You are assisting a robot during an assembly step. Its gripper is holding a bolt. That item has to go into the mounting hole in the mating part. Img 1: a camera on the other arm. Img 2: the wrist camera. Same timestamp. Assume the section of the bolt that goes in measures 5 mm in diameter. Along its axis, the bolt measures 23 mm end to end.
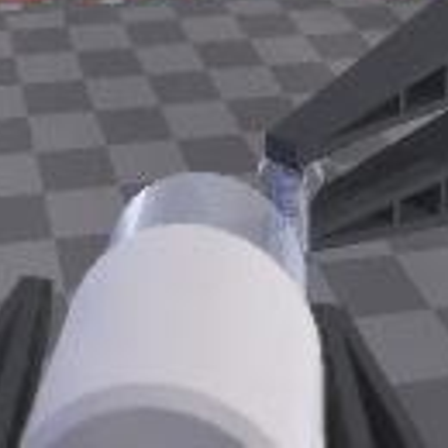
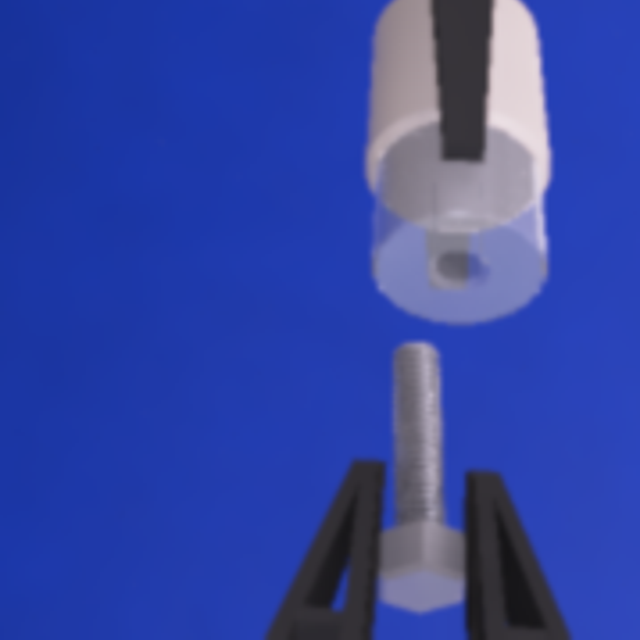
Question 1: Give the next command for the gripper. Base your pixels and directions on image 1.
Tilt the bolt's back end 2 degrees away from the camera, pivoting on its tip. Shift the bolt 9.2 mm left and 5.2 mm toward the camera. Then push it straight in.
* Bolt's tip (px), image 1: (287, 255)
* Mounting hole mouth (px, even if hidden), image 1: (205, 271)
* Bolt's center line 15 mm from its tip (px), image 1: (289, 194)
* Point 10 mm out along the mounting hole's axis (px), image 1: (212, 227)
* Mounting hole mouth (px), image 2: (459, 271)
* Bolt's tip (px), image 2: (415, 355)
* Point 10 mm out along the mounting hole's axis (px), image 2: (460, 346)
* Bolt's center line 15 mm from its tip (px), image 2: (419, 499)
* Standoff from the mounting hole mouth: 17.1 mm
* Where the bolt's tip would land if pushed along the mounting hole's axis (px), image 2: (418, 221)
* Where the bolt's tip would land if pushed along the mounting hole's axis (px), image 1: (285, 335)

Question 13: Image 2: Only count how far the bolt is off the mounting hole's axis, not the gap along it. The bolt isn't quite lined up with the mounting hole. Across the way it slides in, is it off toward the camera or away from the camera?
toward

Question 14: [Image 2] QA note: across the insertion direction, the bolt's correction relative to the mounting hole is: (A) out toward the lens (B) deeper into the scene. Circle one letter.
B
